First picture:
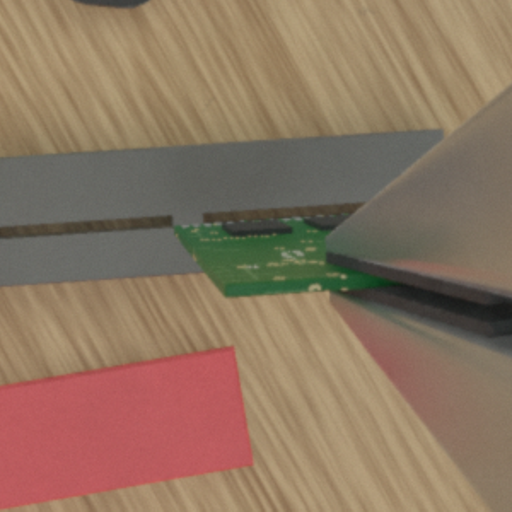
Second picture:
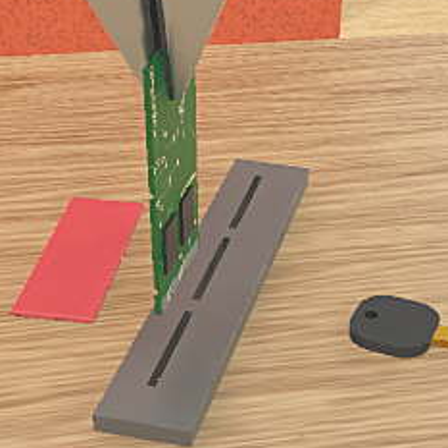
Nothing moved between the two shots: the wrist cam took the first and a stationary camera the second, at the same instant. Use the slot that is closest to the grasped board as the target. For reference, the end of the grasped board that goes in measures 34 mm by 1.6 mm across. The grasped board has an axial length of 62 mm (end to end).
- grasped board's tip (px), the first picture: [267, 223]
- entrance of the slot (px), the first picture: [290, 213]
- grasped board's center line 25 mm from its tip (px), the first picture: [299, 240]
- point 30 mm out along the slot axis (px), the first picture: [330, 230]
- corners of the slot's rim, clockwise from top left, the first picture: [202, 213], [377, 201], [378, 213], [203, 225]
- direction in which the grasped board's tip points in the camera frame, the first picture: [-0.02, 0.03, 1.00]
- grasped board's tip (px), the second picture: [177, 280]
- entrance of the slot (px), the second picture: [171, 347]
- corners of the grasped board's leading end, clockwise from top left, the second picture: [193, 246], [198, 247], [161, 316], [155, 315]
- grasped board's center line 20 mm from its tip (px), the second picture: [175, 210]
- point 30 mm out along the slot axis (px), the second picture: [166, 247]
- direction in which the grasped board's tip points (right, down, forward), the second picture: [-0.04, 0.74, 0.67]
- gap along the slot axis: 16 mm
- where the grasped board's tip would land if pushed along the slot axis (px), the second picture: [179, 331]
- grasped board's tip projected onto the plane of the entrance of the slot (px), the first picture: [252, 215]
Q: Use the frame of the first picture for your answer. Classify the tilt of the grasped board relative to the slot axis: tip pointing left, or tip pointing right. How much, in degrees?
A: 0.0°
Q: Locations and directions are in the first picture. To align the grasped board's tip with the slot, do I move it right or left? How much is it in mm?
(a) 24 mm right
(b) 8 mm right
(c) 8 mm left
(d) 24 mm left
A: b
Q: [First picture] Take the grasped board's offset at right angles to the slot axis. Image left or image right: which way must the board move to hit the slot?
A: Image right
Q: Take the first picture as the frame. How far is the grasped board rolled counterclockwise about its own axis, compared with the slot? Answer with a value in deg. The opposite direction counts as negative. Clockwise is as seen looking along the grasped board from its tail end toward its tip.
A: 0.0
